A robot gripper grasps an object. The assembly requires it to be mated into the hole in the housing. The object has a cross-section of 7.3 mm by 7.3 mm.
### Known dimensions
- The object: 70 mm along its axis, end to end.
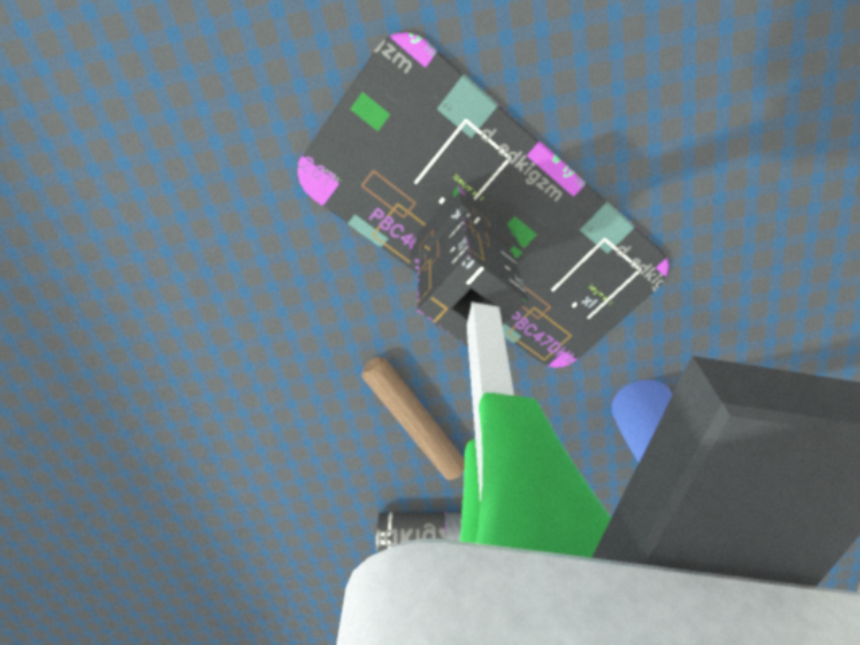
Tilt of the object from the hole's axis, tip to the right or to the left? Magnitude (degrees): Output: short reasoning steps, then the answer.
Tip at [482, 315]
30 mm back along its center line: [490, 380]
If it were straight, that would be at [493, 378]
The difference has a component of 2.9 px to the left
At about 4.27 px/mm, that's 2.9 / 4.27 = 0.7 mm
Its rear end leans asin(0.7 / 30) = 1° that way, so its tip points to the right
Answer: Right, 1°
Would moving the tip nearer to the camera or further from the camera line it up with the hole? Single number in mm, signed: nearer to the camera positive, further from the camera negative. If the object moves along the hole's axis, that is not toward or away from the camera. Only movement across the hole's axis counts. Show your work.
Tip at [482, 315], hole at [472, 306]
Gap along the axis ≈ 1.5 mm
Pushed straight in, it lands at [482, 312]
Its miss has a component of 7.7 px further from the camera
Scale that way ≈ 3.11 px/mm
Offset = 7.7 / 3.11 = 2.5 mm
Answer: 2.5
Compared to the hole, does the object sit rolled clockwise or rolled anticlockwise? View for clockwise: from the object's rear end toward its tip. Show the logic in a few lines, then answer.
Across its tip, its midline runs from [471, 313] to [493, 317]
Matched to the hole, that would run from [474, 309] to [491, 321]
So it's rolled about 29° anticlockwise
Answer: Anticlockwise
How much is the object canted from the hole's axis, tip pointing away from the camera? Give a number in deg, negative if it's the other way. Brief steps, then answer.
If it were straight, the object would be seen about 30° from end-on
It's seen about 31° from end-on
Its rear end leans 31 - 30 = 1° further from the camera, so its tip points nearer to the camera
Answer: -1
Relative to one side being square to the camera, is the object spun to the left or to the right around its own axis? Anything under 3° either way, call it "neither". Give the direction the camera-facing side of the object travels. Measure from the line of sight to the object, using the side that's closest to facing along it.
Right
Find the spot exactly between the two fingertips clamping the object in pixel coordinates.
[500, 426]
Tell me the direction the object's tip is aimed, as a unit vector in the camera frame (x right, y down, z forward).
[0.01, -0.52, 0.85]
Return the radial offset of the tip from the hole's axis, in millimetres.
3.5 mm
